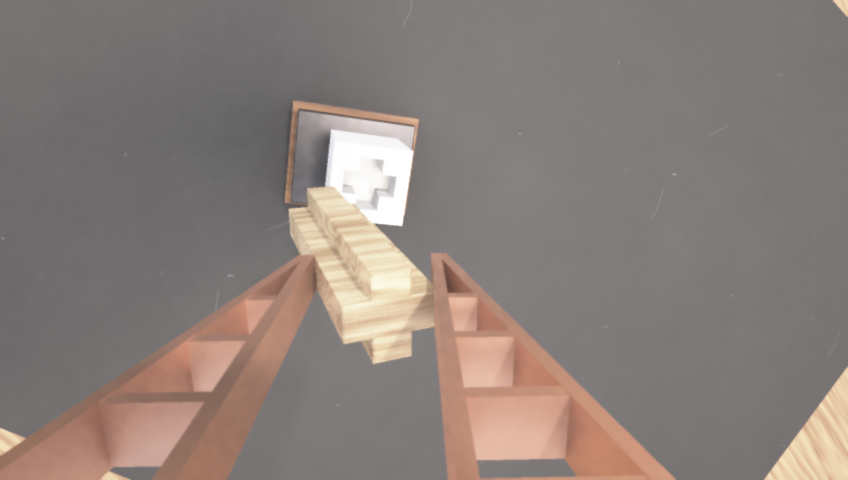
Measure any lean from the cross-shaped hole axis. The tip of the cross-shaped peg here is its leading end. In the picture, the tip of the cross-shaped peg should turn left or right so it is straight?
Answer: right

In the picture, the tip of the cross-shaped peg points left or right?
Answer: left

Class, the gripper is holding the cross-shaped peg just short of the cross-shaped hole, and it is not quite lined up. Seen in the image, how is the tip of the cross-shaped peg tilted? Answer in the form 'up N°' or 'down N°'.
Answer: up 2.2°

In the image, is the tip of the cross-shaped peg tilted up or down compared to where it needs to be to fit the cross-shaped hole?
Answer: up

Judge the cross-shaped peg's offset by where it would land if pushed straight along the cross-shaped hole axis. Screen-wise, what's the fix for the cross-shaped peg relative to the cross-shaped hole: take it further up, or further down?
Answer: Take it further up on the screen.

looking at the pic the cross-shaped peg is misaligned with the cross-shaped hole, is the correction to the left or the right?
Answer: to the right

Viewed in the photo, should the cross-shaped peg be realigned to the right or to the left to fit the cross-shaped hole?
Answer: Right

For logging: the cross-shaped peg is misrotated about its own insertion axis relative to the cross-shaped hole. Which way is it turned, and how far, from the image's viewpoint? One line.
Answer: counterclockwise 9.2 degrees
